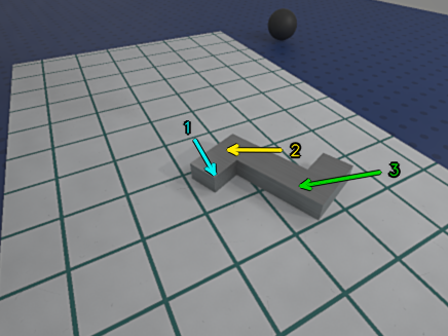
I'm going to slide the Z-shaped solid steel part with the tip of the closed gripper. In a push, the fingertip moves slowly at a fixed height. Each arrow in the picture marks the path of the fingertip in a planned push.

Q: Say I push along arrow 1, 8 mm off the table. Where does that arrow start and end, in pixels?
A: From (195, 140) to (214, 173)

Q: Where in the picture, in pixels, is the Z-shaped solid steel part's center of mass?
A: (270, 172)

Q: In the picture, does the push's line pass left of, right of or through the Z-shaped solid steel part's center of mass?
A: Left of it

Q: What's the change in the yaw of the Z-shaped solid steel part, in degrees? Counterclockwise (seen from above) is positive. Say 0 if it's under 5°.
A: 15
